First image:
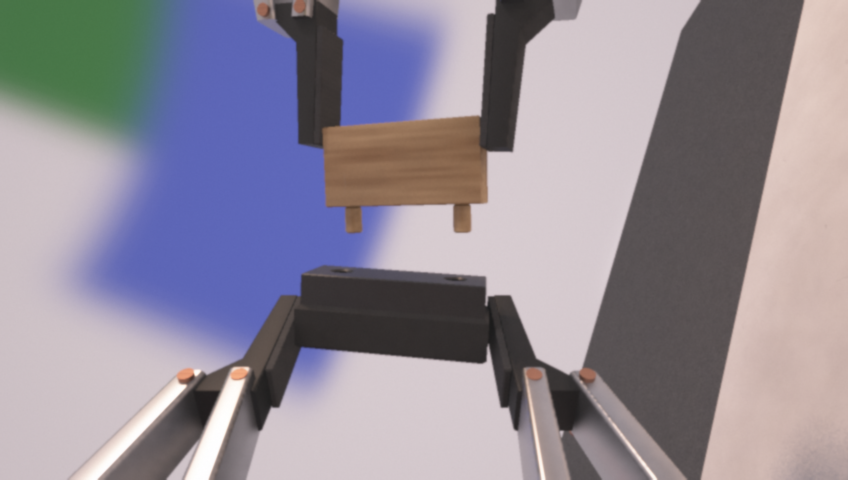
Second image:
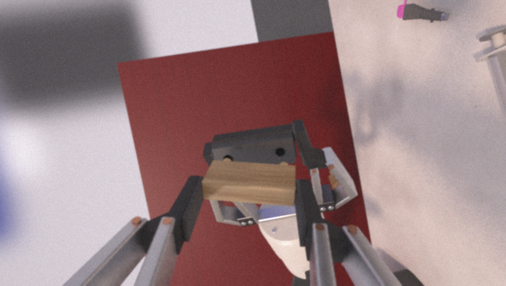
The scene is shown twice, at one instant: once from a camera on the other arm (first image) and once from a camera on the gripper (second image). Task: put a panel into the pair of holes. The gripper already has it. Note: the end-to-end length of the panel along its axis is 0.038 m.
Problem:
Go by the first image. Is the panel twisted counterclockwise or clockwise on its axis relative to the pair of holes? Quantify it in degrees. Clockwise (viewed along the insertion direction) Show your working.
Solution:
Across its leading end, its midline runs from (346, 232) to (471, 232)
Matched to the pair of holes, that would run from (342, 233) to (472, 231)
So it's rolled about 11° clockwise
=> 11° clockwise
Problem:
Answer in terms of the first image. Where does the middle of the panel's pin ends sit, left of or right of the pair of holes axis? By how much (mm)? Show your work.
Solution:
Leading end at (406, 232), pair of holes at (397, 274)
Gap along the axis ≈ 15.1 mm
Pushed straight in, it lands at (404, 274)
Its miss has a component of 6.6 px right
Scale that way ≈ 2.79 px/mm
Offset = 6.6 / 2.79 = 2.4 mm
=> 2.4 mm right
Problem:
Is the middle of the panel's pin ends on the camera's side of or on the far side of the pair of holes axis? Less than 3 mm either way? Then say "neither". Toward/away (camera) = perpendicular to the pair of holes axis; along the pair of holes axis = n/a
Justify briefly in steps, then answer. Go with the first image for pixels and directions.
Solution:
The first image: leading end at (406, 232), pair of holes at (397, 274)
The second image: leading end at (255, 163), pair of holes at (253, 156)
Let g be the gap along the axis, d the offset away from the first image's camera, and s the offset to the right in the first image
s ≈ 2.4 mm
In the first image it looks 15.1 mm out along the axis: 0.99 g + 0.16 d = 15.1
In the second image it looks 5.2 mm out along the axis: 0.47 g - 0.79 d - 0.38 s = 5.2
Solving: g = 15.1 mm, d = 1.2 mm
=> neither
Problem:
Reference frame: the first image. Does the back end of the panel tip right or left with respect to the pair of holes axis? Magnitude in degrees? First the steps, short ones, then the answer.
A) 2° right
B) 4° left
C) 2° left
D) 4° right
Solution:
Leading end at (406, 232)
30 mm back along its center line: (403, 147)
If it were straight, that would be at (410, 147)
The difference has a component of 6.3 px left
At about 2.84 px/mm, that's 6.3 / 2.84 = 2.2 mm
Its back end leans asin(2.2 / 30) = 4° that way, so its leading end points right
=> B
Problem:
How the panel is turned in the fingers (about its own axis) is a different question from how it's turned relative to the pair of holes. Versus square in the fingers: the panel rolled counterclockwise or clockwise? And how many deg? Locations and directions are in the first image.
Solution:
0°
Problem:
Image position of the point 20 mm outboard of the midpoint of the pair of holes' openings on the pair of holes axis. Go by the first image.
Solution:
(400, 219)
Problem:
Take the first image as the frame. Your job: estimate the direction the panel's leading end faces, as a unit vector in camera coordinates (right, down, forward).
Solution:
[0.02, 1.00, 0.08]
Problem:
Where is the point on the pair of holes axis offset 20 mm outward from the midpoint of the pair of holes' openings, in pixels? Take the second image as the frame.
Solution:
(252, 169)
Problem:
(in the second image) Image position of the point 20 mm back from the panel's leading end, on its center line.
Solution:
(251, 178)
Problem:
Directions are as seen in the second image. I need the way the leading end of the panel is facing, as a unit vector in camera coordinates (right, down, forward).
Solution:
[0.13, -0.44, 0.89]
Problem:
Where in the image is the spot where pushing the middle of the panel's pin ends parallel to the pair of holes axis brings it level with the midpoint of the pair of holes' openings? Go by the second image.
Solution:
(256, 153)
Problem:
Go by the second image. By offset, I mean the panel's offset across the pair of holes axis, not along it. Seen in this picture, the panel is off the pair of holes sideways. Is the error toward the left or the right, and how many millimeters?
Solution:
Toward the right, 1.6 mm
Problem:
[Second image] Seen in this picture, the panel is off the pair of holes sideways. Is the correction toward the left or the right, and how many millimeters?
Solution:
Toward the left, 1.6 mm
